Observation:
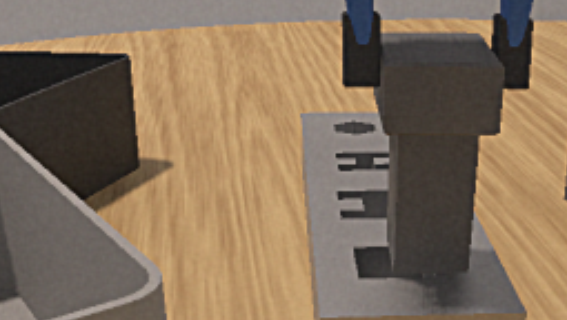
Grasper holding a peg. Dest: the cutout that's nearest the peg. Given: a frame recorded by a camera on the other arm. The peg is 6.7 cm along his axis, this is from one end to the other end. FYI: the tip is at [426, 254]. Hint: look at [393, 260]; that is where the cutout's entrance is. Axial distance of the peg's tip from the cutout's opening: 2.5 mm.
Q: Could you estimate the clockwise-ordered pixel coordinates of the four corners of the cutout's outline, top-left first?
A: [353, 246], [424, 245], [435, 276], [359, 278]
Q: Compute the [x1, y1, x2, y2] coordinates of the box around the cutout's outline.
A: [353, 245, 435, 278]
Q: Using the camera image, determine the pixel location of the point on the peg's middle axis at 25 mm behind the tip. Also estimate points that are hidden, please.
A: [430, 181]
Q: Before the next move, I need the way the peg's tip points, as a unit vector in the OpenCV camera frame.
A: [0.03, 0.81, 0.58]
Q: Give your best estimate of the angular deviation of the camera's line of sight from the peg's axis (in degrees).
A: 60 degrees
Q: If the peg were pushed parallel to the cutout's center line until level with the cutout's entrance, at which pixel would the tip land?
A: [425, 261]
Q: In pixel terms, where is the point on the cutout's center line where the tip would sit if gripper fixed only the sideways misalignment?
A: [393, 253]
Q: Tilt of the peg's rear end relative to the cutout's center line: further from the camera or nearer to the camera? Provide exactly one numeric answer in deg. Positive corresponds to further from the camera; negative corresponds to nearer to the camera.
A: -5
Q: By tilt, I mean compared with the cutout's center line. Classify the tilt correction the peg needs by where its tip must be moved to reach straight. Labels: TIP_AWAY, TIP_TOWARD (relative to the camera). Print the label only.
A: TIP_TOWARD
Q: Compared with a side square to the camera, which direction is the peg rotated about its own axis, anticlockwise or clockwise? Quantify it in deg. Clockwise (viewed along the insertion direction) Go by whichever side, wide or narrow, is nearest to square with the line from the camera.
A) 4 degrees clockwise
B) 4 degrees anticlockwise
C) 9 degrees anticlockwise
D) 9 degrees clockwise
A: C
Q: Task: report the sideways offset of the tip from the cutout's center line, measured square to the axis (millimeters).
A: 10.3 mm
